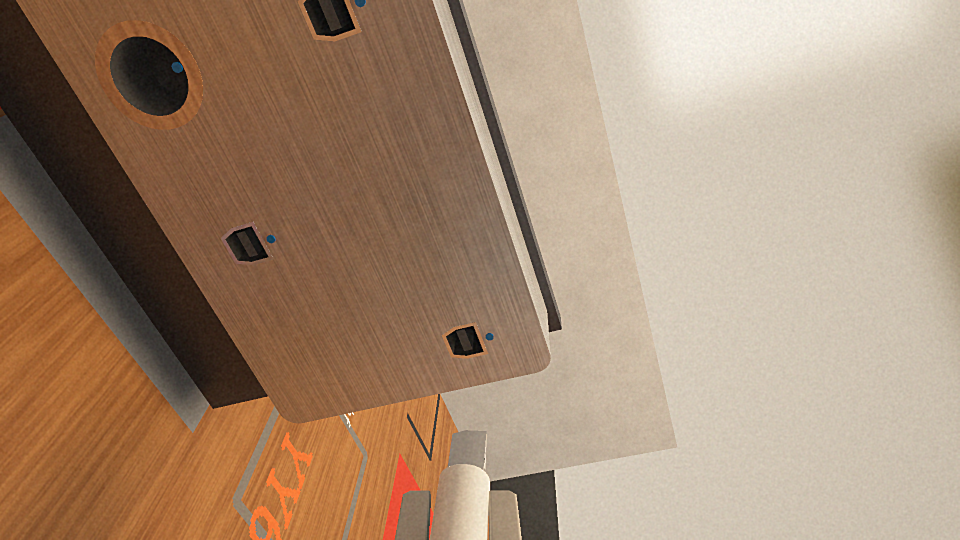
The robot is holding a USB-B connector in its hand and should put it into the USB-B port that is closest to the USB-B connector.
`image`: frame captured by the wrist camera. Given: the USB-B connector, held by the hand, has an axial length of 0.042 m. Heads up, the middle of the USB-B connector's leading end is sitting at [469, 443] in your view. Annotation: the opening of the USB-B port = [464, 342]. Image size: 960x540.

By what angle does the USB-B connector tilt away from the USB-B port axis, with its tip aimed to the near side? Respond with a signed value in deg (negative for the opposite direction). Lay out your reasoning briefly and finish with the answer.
Tip at [469, 443]
20 mm back along its center line: [461, 521]
If it were straight, that would be at [462, 522]
The difference has a component of 0.9 px to the near side
At about 3.48 px/mm, that's 0.9 / 3.48 = 0.3 mm
Its rear end leans asin(0.3 / 20) = 1° that way, so its tip points to the far side
So: -1

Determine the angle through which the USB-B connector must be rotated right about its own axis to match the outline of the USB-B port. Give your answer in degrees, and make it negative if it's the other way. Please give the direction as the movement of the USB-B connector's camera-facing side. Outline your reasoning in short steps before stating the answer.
Across its tip, its midline runs from [452, 442] to [486, 444]
Matched to the USB-B port, that would run from [453, 446] to [485, 440]
So it's rolled about 18° right
So: -18

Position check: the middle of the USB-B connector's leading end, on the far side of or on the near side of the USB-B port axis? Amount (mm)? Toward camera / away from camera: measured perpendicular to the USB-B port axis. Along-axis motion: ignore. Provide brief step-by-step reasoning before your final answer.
Tip at [469, 443], USB-B port at [464, 342]
Gap along the axis ≈ 25.6 mm
Pushed straight in, it lands at [476, 367]
Its miss has a component of 24.2 px to the far side
Scale that way ≈ 3.18 px/mm
Offset = 24.2 / 3.18 = 7.6 mm
So: Far side, 7.6 mm

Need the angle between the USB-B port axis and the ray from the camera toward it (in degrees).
37°

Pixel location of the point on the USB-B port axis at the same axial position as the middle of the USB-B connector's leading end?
[454, 415]

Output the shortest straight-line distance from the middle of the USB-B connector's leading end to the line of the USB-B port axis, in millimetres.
8.5 mm
